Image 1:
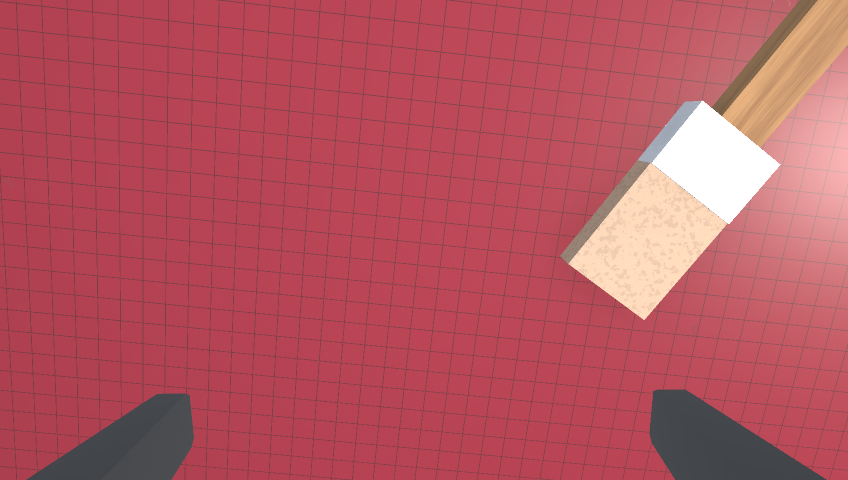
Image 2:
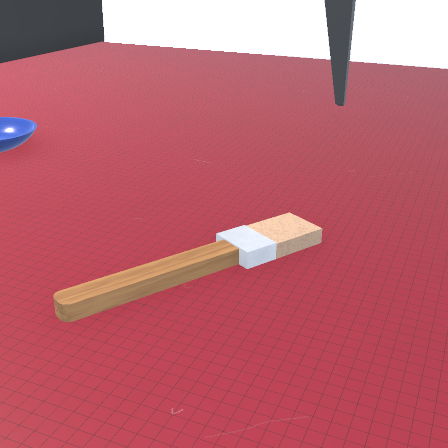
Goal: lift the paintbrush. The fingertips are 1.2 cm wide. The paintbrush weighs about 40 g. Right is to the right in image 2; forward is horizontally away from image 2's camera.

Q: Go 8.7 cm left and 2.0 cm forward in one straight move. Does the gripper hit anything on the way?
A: No
